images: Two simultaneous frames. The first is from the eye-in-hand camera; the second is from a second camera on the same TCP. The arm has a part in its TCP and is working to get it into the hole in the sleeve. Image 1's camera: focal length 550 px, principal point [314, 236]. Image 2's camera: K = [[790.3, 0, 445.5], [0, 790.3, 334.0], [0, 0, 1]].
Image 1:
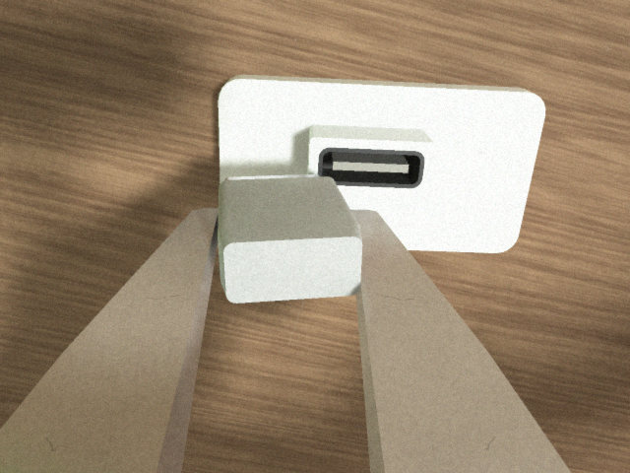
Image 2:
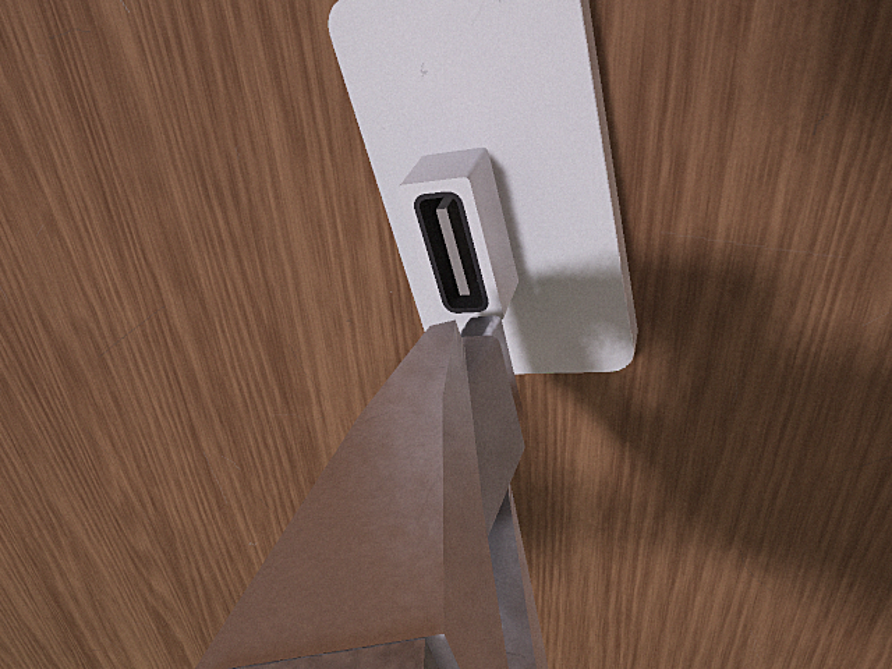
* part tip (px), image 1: [274, 189]
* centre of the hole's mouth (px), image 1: [371, 168]
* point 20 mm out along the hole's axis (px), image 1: [381, 196]
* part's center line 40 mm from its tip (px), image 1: [292, 263]
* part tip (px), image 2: [496, 368]
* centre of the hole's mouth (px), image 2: [452, 255]
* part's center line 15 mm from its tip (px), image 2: [474, 408]
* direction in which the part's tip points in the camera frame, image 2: [0.32, -0.46, 0.83]
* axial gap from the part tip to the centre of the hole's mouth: 4.8 mm
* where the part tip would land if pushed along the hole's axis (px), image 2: [502, 354]
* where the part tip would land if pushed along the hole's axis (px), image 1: [275, 182]
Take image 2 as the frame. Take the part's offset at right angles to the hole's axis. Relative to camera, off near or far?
Far
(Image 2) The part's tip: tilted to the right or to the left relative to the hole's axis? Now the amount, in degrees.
right, 5°
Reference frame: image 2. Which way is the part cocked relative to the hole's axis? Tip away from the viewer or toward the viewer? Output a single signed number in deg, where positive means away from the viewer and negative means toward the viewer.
6
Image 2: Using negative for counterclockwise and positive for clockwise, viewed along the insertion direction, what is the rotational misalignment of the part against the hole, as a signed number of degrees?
-2°
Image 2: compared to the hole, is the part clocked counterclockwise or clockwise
counterclockwise
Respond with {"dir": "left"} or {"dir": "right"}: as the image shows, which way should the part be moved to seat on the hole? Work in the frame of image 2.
{"dir": "left"}
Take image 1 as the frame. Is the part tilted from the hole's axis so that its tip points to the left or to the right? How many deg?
left, 8°
